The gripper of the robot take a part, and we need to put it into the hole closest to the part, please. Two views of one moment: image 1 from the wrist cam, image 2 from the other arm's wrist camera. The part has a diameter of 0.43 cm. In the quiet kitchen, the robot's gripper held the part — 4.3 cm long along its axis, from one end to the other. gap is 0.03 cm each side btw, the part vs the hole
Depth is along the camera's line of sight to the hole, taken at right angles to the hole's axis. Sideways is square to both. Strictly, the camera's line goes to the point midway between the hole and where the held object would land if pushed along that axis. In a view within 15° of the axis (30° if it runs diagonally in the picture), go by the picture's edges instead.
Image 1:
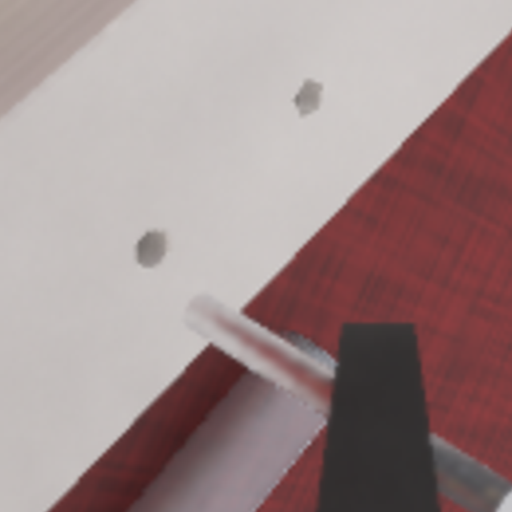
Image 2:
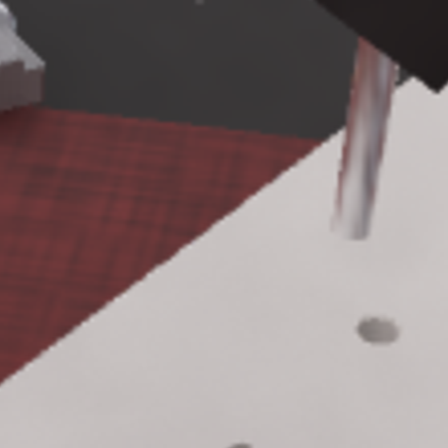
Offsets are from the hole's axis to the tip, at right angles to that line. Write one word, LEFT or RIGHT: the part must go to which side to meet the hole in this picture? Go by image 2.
RIGHT
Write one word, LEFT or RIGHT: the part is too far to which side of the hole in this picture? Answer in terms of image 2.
LEFT
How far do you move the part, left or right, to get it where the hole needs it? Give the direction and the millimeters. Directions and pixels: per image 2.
4.5 mm right
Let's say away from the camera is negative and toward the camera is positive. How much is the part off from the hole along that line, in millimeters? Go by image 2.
+2.9 mm
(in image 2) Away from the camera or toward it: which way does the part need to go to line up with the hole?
away
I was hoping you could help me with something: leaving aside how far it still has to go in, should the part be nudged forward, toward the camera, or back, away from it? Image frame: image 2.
back
